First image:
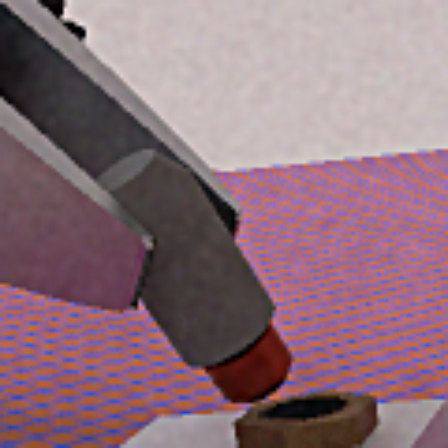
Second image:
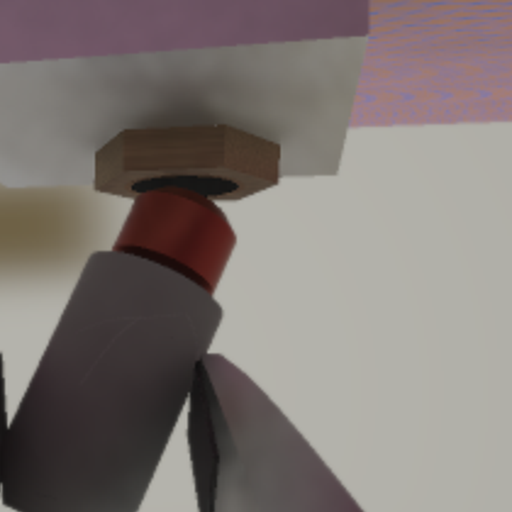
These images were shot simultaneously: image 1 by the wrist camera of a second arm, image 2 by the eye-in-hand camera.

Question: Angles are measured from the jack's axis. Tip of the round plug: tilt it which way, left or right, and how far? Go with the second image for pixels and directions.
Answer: 22° to the left
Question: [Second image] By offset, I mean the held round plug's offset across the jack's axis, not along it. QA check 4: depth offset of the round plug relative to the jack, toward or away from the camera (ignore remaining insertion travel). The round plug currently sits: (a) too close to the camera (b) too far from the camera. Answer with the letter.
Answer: a
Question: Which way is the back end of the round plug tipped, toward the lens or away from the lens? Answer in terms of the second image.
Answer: Toward the lens
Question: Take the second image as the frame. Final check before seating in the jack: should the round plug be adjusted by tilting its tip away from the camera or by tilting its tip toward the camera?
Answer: It should be adjusted by tilting its tip 15° toward the camera.
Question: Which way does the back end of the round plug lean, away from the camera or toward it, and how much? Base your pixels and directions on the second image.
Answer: Toward the camera, 15 degrees.
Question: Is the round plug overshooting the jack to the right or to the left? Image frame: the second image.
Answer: right
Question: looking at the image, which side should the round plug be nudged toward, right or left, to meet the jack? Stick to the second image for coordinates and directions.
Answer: left
